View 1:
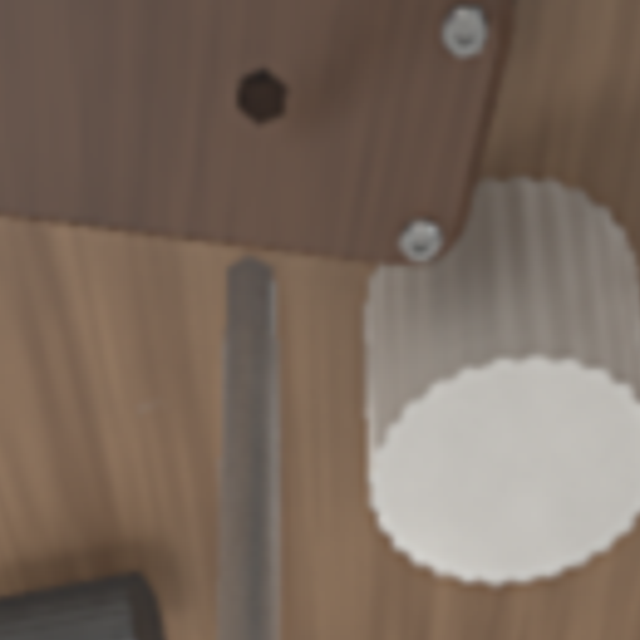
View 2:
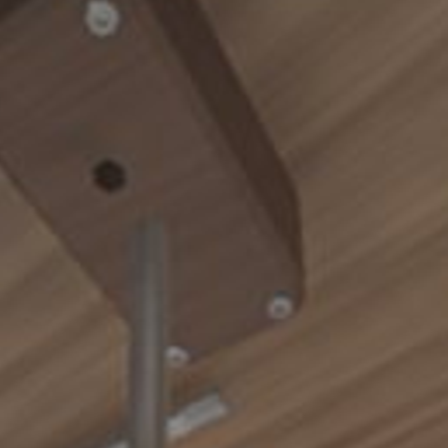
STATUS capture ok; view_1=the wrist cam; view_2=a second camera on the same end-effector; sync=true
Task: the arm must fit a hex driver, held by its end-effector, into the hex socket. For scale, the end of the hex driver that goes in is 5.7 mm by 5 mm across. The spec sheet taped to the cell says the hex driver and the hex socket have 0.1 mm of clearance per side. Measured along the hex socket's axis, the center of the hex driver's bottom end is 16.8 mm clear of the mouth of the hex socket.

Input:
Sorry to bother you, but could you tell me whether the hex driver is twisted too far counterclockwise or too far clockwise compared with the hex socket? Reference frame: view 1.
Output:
Counterclockwise
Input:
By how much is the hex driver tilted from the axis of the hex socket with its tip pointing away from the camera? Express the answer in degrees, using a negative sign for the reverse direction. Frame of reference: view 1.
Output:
0.0
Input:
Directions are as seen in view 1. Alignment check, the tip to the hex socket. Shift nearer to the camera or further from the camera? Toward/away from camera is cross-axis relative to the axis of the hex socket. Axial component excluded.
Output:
Nearer
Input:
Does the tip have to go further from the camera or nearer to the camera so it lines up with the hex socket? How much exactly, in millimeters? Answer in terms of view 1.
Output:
7.6 mm nearer
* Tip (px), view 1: (250, 277)
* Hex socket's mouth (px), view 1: (261, 97)
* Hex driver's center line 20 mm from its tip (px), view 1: (249, 419)
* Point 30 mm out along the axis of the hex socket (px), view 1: (260, 303)
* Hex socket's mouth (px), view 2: (109, 176)
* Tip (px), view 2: (149, 232)
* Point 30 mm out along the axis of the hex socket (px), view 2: (104, 317)
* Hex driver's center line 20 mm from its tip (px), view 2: (148, 332)
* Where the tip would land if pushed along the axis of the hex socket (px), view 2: (150, 155)
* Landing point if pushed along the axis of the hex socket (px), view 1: (252, 168)
